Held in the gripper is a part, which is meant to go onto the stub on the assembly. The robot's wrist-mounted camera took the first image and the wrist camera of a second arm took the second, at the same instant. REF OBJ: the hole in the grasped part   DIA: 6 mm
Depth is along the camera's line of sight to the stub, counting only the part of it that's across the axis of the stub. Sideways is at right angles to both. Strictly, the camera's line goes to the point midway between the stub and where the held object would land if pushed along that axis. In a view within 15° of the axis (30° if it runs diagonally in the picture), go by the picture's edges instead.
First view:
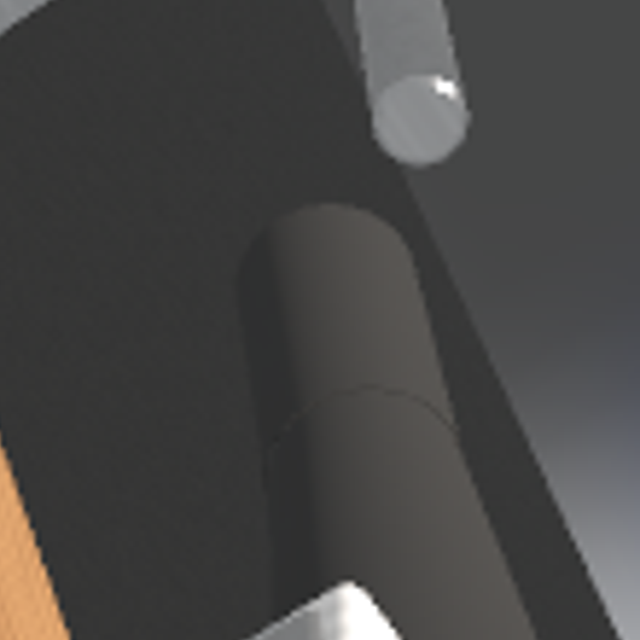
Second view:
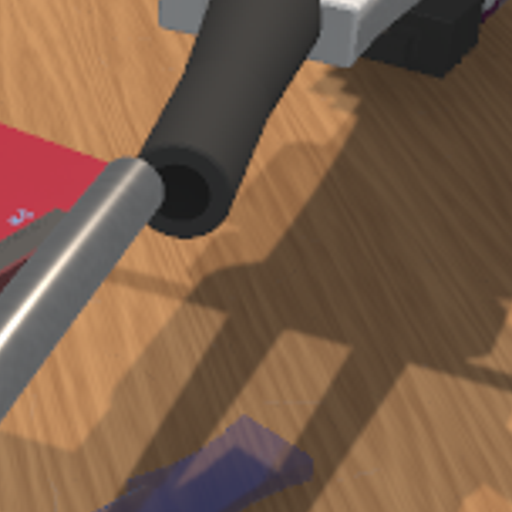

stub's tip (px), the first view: (420, 123)
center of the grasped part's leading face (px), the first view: (325, 284)
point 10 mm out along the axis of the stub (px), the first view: (432, 184)
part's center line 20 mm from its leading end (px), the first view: (363, 470)
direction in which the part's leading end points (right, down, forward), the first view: [-0.09, -0.59, 0.80]
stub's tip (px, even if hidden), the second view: (134, 184)
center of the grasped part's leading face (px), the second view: (178, 192)
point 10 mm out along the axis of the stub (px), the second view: (172, 136)
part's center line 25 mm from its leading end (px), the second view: (229, 87)
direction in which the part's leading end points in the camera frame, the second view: [-0.18, 0.66, -0.73]
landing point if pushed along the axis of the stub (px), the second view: (127, 261)
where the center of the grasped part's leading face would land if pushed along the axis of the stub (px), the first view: (316, 195)

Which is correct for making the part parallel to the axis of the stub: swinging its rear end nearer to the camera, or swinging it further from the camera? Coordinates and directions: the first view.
nearer

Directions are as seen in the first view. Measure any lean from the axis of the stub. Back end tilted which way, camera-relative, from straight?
Away from the camera.

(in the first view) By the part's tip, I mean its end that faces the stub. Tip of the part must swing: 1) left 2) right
2

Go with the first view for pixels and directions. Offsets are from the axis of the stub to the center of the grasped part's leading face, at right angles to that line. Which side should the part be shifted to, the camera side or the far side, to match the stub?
The camera side, 3.5 mm.

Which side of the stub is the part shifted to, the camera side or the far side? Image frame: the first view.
The far side, 3.5 mm.

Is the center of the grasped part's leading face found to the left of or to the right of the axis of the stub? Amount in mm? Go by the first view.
left, 6.7 mm

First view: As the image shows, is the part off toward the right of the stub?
No
